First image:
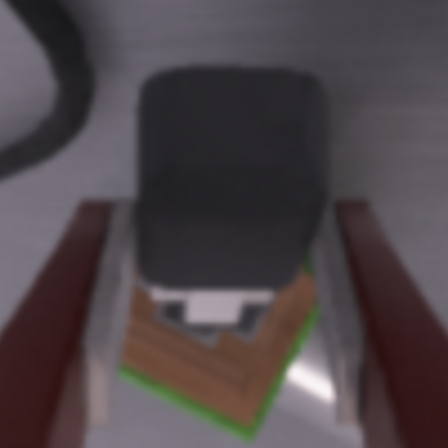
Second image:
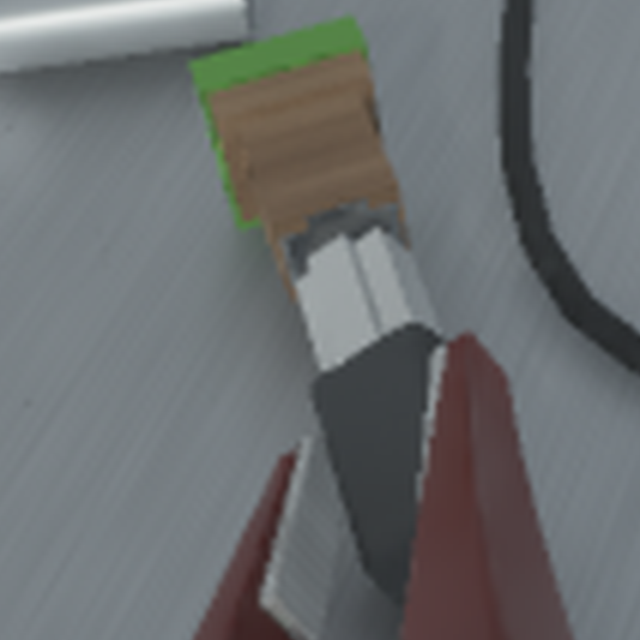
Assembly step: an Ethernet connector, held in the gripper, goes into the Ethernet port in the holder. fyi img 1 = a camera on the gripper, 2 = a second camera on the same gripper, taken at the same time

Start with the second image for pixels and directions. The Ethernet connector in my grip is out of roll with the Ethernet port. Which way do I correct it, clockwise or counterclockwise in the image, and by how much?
Clockwise, by 28°.

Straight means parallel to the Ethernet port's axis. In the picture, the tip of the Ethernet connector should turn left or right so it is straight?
left

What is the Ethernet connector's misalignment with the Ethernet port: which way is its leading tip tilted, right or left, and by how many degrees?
Right, 3 degrees
